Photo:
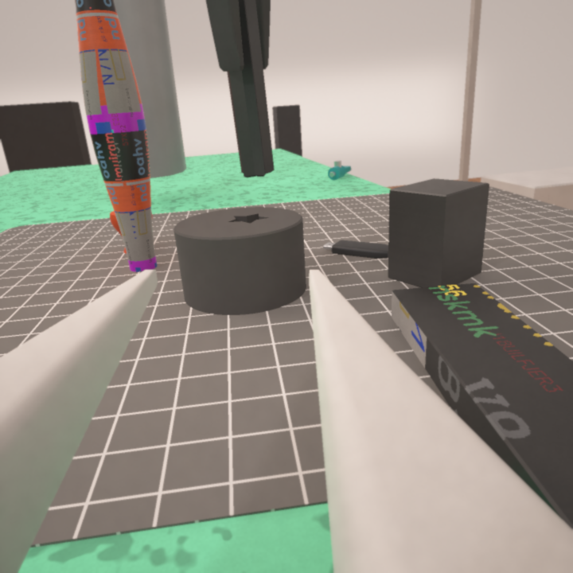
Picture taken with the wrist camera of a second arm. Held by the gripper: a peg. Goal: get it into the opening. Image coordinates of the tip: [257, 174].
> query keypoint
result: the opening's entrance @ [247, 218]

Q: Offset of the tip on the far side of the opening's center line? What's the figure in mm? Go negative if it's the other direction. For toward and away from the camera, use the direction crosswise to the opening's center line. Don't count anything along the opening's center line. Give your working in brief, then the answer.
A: Tip at [257, 174], opening at [247, 218]
Gap along the axis ≈ 19.0 mm
Pushed straight in, it lands at [260, 214]
Its miss has a component of 2.7 px away from the camera
Scale that way ≈ 0.46 px/mm
Offset = 2.7 / 0.46 = 5.9 mm
Answer: 5.9
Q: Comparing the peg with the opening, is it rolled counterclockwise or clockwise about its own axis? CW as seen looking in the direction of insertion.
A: counterclockwise
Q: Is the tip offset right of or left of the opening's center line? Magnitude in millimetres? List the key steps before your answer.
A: Tip at [257, 174], opening at [247, 218]
Gap along the axis ≈ 19.0 mm
Pushed straight in, it lands at [260, 214]
Its miss has a component of 12.9 px right
Scale that way ≈ 2.11 px/mm
Offset = 12.9 / 2.11 = 6.1 mm
Answer: 6.1 mm right
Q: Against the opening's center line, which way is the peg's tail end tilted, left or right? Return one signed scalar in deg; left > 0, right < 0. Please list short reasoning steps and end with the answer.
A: Tip at [257, 174]
30 mm back along its center line: [248, 106]
If it were straight, that would be at [251, 105]
The difference has a component of 3.0 px left
At about 2.27 px/mm, that's 3.0 / 2.27 = 1.3 mm
Its tail end leans asin(1.3 / 30) = 2° that way, so its tip points right
Answer: 2
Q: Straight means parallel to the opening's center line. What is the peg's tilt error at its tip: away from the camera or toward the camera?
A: The tip is off by 5° away from the camera.
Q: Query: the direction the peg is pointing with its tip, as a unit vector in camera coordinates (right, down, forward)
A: [0.10, 0.89, 0.44]
